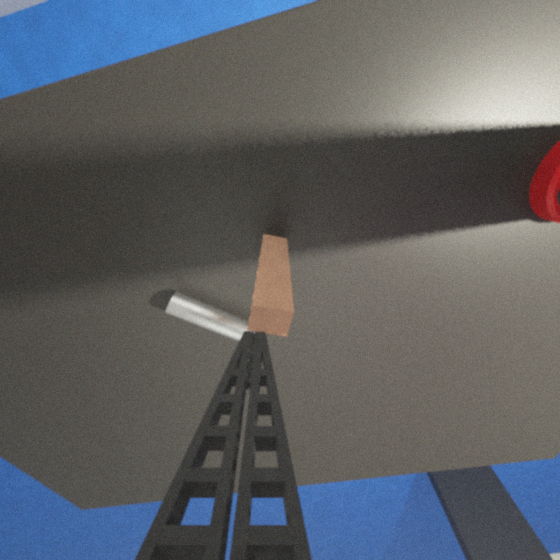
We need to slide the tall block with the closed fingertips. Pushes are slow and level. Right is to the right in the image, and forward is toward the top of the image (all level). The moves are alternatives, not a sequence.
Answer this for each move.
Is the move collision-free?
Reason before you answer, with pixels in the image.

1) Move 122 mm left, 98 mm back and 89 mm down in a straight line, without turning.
Path of the gripper's tip: [254, 334] to [149, 348]
Height above the table: 145 mm to 56 mm
Nothing is in the way.
Answer: Yes.

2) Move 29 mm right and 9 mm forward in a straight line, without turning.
Path of the gripper's tip: [254, 334] to [312, 320]
Height above the table: 145 mm to 145 mm
Nothing is in the way.
Answer: Yes.

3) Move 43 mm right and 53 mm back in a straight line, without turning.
Path of the gripper's tip: [254, 334] to [328, 398]
Height above the table: 145 mm to 145 mm
Nothing is in the way.
Answer: Yes.
